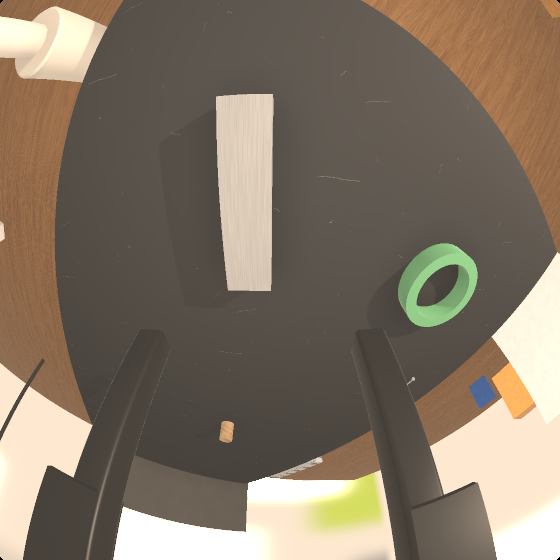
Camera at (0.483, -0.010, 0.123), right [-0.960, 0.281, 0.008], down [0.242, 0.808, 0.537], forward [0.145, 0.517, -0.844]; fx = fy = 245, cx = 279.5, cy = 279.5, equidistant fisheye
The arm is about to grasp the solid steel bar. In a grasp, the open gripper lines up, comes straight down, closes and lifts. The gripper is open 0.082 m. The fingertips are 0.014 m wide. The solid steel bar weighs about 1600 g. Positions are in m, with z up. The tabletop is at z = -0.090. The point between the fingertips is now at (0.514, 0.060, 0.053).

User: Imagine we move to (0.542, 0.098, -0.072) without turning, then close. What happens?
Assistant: It swings in the fingers, since they grip too far from its center of mass.

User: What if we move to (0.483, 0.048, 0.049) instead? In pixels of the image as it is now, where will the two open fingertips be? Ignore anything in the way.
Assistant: (216, 299) and (415, 295)

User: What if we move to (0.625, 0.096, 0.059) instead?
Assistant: (84, 393) and (176, 413)

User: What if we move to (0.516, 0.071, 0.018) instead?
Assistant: (193, 310) and (335, 308)

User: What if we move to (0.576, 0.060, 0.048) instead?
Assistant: (94, 346) and (221, 358)
